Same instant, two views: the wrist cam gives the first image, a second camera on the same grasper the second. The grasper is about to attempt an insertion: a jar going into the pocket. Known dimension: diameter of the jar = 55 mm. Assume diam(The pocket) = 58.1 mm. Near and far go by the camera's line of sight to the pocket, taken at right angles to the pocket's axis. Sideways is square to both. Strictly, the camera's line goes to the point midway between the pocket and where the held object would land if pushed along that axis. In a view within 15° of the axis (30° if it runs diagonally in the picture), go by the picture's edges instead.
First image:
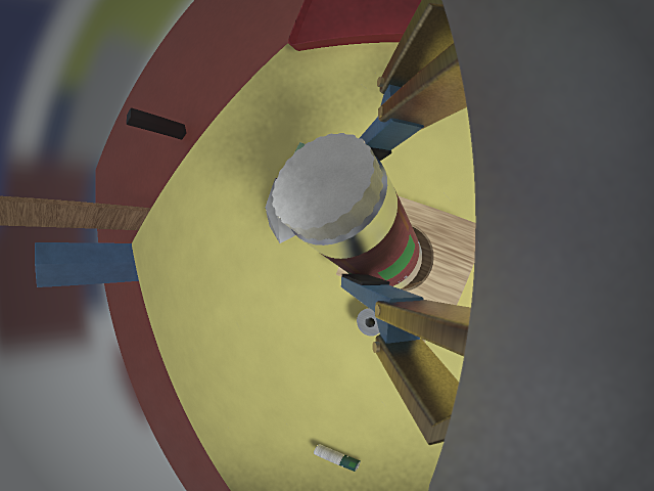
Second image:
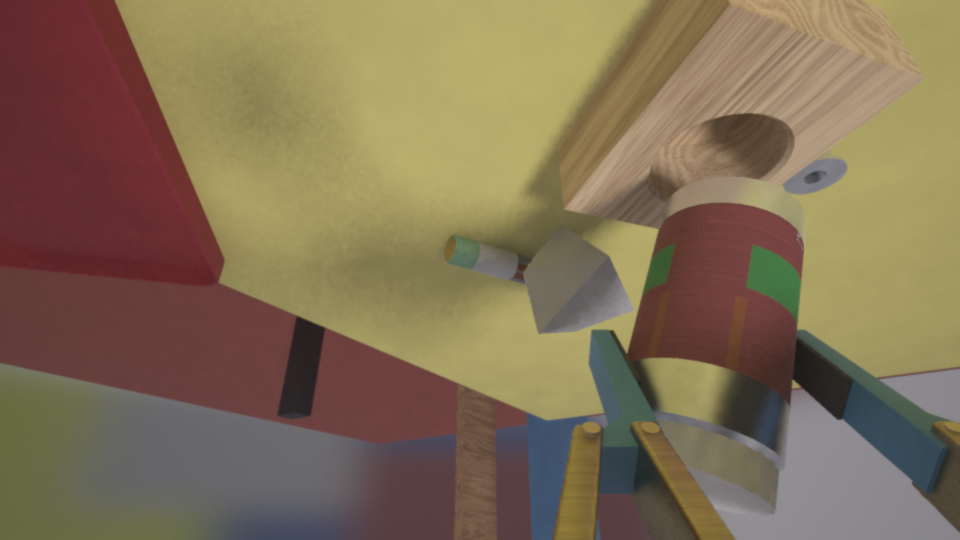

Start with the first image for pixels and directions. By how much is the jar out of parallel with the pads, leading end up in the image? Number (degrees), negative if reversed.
-21

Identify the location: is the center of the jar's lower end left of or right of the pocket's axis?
left

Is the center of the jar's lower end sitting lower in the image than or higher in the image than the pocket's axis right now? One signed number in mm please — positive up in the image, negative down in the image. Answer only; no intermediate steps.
-0.5

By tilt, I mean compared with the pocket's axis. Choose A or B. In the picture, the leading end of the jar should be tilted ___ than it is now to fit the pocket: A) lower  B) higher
B

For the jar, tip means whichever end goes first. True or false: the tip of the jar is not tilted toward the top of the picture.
True
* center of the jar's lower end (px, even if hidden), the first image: (388, 258)
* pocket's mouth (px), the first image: (399, 256)
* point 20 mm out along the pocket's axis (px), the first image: (393, 257)
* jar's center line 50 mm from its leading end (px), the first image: (367, 233)
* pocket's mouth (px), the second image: (716, 165)
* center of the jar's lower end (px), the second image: (730, 217)
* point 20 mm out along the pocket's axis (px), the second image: (727, 200)
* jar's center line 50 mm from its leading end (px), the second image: (713, 318)
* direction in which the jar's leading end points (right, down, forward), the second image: [0.36, -0.83, 0.44]
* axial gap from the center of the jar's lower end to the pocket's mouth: 27.4 mm
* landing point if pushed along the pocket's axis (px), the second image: (716, 168)
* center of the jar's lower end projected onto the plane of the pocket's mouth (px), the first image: (396, 257)

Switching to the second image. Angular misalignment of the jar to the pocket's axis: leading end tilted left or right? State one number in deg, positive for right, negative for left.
+18

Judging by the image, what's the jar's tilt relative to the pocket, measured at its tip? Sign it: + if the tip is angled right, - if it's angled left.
18°
